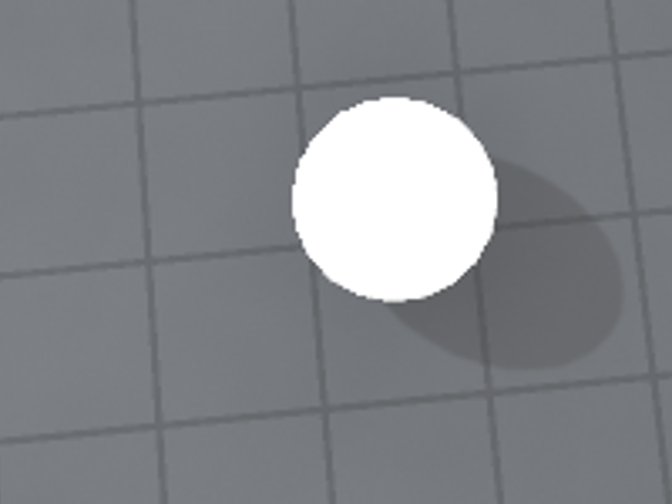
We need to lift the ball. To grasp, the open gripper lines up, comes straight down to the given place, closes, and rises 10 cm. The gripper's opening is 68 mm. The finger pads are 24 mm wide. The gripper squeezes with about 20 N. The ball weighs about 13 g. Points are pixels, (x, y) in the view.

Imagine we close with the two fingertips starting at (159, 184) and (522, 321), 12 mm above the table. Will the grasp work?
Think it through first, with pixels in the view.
Way in: clear.
The fingers overlap it by 23 mm from their tips.
Width at the pads: 34 mm
Once gripped, the pads press on it head-on.
Weight: about 13 g
Center of mass: (395, 199), 9 mm horizontally from the middle of where it's gripped
The pads can hold that.
Answer: Yes
